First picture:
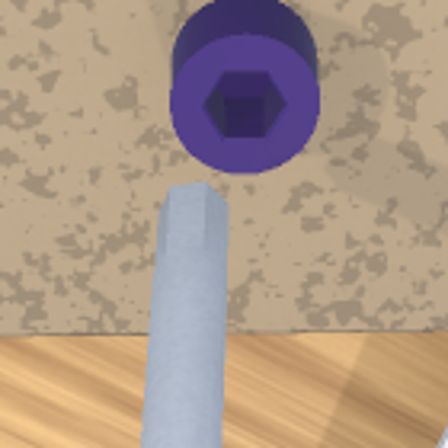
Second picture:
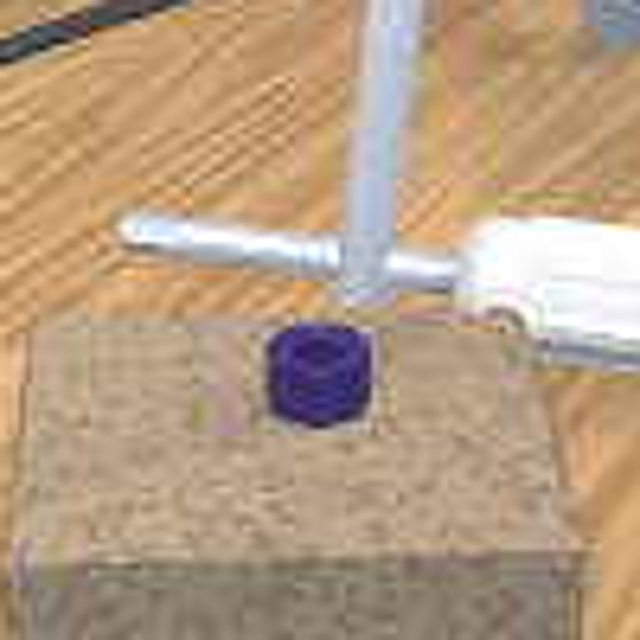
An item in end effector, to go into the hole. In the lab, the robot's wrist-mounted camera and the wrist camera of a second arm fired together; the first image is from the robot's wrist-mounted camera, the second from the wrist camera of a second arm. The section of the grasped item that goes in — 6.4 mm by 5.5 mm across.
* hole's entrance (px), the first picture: (245, 106)
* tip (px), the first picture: (193, 207)
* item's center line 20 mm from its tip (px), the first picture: (186, 354)
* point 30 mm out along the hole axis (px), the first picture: (248, 295)
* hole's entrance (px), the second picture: (319, 348)
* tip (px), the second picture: (358, 301)
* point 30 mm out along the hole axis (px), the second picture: (324, 137)
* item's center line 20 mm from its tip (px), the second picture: (375, 159)
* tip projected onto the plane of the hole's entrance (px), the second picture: (355, 366)
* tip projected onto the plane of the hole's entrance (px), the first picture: (194, 152)

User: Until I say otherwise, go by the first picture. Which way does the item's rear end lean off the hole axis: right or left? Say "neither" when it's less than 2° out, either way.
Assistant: neither

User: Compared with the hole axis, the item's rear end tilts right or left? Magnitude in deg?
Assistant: 1° left

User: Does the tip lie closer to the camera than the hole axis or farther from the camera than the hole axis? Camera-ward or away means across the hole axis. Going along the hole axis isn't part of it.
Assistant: farther

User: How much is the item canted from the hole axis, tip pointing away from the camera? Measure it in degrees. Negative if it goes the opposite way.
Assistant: -4

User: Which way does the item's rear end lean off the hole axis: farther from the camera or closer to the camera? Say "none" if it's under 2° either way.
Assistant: farther

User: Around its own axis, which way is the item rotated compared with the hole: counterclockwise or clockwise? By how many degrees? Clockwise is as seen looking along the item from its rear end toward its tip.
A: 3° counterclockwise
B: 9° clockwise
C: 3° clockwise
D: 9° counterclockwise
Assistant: D

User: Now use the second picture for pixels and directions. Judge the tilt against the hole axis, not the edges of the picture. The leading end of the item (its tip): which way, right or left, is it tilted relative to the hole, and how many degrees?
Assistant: Left, 4°

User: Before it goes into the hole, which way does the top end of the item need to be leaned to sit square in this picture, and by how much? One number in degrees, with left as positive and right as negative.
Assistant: 4°
